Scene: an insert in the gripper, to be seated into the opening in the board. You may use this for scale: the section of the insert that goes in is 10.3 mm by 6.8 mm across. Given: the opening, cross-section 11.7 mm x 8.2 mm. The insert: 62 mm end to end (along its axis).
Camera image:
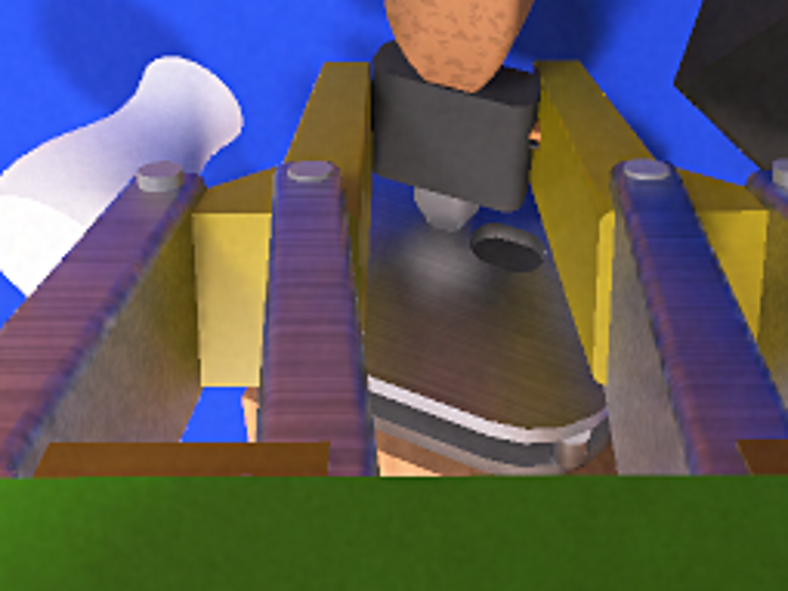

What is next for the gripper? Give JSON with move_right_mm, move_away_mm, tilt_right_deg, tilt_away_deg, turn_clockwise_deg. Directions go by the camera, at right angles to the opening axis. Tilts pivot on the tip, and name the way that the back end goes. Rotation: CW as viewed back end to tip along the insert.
{"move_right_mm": 9.8, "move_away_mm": -3.9, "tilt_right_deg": -1, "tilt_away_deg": -4, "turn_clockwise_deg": 2}

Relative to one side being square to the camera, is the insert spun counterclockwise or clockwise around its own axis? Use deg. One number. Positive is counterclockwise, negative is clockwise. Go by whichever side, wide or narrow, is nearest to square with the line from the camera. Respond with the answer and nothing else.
-16

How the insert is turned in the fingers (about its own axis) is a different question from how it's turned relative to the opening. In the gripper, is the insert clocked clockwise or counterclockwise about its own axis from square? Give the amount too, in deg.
Clockwise, 21°

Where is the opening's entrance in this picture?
(507, 247)

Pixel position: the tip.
(444, 221)

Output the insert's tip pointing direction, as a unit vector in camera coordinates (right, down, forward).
[-0.03, 0.80, 0.60]

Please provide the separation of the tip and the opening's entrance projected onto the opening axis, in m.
0.0003 m

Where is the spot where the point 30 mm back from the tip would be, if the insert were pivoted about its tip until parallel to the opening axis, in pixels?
(450, 76)

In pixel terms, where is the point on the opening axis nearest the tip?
(507, 246)

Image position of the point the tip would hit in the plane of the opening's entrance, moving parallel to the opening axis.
(444, 222)
